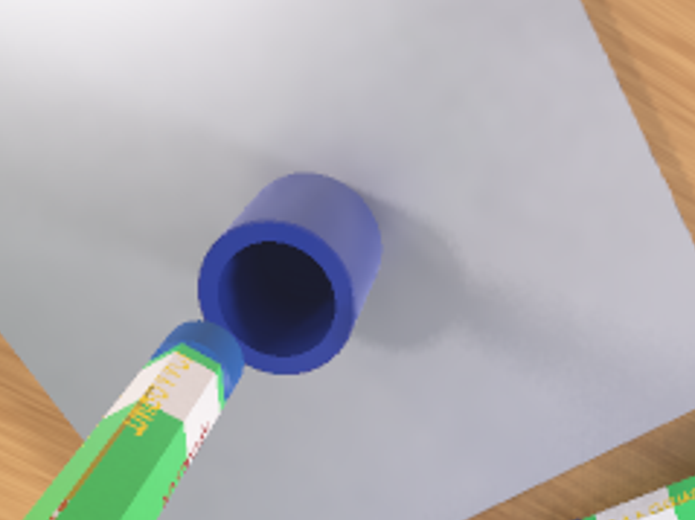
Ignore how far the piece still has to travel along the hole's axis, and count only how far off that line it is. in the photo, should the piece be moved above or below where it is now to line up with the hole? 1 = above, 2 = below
2
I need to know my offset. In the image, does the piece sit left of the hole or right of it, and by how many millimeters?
Left of it, 2.3 mm
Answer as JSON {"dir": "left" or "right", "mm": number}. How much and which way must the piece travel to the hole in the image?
{"dir": "right", "mm": 2.3}
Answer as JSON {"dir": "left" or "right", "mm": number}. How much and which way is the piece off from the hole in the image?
{"dir": "left", "mm": 2.3}
